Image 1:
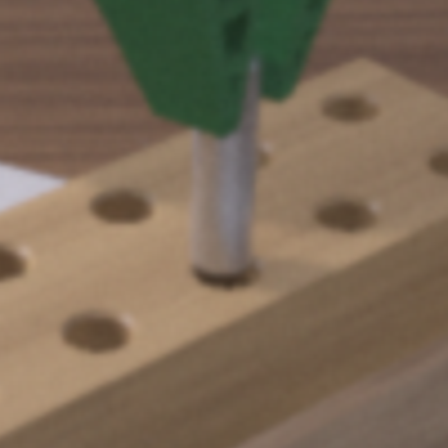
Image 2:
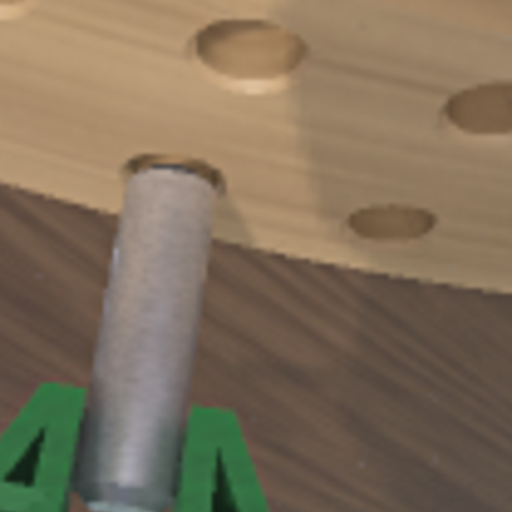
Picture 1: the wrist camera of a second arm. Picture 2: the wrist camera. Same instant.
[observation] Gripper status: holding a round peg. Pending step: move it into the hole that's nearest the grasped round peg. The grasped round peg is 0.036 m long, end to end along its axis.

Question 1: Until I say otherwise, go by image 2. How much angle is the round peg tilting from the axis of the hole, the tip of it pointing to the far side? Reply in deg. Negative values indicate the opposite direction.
-2
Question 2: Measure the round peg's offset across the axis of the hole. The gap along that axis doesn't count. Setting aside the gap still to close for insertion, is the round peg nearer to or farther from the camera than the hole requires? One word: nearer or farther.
nearer
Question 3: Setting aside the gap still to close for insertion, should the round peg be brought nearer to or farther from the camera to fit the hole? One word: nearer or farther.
farther
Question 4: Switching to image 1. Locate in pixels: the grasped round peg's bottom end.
(221, 265)
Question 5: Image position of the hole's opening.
(228, 269)
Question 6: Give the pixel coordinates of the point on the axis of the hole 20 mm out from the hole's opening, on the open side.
(228, 151)
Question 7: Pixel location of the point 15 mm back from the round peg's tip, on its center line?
(224, 178)
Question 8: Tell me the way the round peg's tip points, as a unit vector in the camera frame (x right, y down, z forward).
[-0.01, 0.78, 0.62]
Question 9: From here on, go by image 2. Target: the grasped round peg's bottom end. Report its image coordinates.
(173, 177)
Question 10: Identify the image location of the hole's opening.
(173, 181)
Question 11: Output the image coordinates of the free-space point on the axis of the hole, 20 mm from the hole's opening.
(145, 354)
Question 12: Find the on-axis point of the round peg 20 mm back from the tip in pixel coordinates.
(145, 354)
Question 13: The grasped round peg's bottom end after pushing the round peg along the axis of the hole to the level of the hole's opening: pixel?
(173, 175)
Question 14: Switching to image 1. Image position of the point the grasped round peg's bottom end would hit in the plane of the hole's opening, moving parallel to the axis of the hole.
(221, 266)
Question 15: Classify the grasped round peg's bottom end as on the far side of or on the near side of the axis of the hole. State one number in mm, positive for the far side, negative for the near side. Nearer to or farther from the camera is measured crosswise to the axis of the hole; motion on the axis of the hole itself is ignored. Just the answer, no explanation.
1
